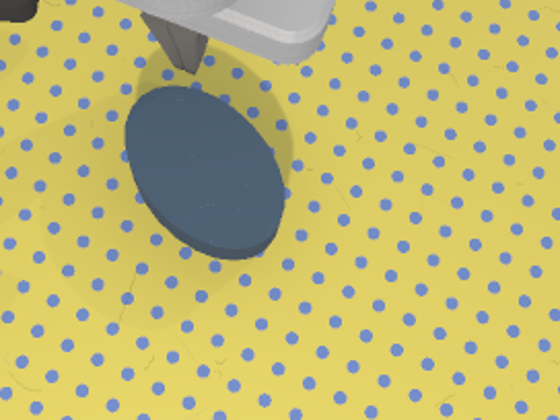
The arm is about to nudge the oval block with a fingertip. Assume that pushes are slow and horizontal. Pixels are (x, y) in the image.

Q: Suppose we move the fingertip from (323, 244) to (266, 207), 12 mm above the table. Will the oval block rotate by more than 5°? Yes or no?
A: No
